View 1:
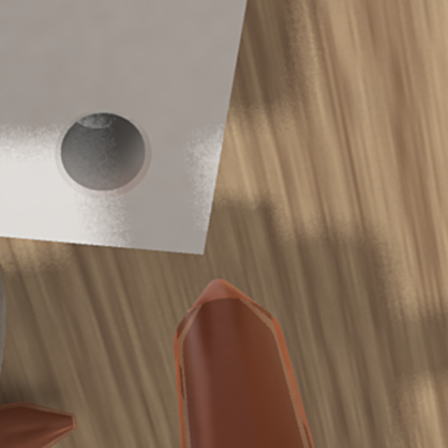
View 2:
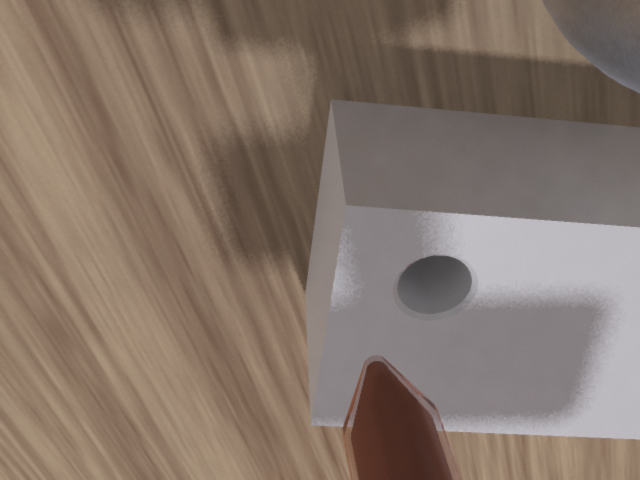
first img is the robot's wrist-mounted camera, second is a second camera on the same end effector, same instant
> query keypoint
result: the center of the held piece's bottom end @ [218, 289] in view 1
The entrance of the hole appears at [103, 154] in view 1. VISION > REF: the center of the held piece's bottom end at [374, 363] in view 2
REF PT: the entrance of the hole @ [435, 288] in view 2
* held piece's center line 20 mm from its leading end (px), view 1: [240, 410]
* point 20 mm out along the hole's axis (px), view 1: [109, 222]
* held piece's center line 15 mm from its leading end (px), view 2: [399, 460]
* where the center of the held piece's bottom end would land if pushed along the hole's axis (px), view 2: [358, 255]
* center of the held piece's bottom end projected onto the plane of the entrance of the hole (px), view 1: [190, 198]

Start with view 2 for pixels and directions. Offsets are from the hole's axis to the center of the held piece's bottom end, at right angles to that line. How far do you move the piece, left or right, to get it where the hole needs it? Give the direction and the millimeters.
11 mm right

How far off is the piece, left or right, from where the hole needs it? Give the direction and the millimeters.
11 mm left

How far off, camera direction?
10 mm too close to the camera.

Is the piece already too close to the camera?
Yes

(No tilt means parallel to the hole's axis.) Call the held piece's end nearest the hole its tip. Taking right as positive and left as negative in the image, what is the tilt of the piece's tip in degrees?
-4°

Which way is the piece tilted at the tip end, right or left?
Left
